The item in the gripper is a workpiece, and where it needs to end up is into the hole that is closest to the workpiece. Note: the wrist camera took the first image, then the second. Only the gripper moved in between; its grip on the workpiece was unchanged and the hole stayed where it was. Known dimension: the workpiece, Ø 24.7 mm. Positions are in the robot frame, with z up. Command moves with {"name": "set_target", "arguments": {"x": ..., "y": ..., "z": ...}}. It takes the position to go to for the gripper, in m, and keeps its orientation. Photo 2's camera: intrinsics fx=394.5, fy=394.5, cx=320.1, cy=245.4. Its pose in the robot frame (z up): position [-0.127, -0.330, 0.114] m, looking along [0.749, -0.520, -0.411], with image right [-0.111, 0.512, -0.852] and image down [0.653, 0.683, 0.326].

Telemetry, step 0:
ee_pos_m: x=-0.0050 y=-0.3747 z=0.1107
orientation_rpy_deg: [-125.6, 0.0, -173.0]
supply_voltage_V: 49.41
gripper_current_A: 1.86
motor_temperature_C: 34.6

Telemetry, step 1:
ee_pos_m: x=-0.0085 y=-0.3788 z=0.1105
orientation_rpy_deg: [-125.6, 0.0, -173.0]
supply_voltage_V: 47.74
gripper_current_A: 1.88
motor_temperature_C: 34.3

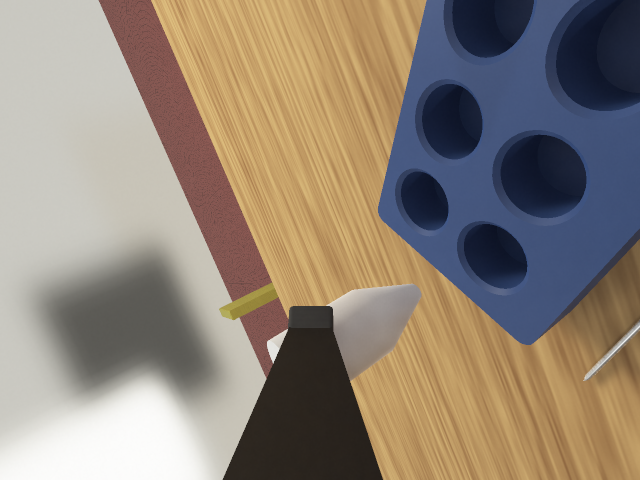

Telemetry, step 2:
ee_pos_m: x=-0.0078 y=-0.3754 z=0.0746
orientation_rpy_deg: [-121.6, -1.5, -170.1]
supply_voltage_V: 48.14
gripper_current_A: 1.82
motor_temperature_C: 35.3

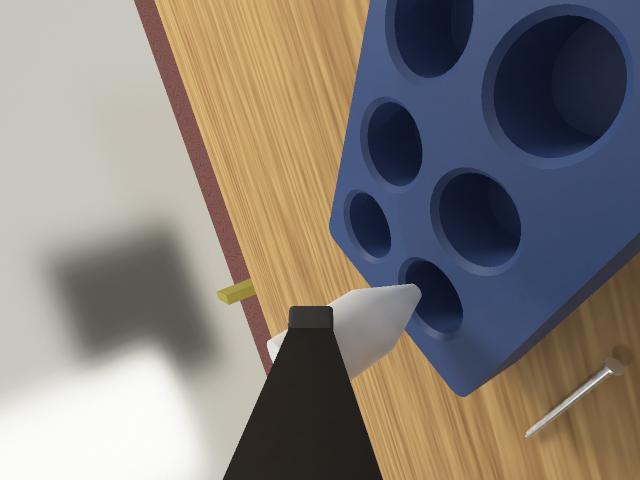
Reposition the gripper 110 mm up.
{"name": "set_target", "arguments": {"x": -0.0078, "y": -0.3754, "z": 0.1846}}

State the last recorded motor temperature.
35.3 C
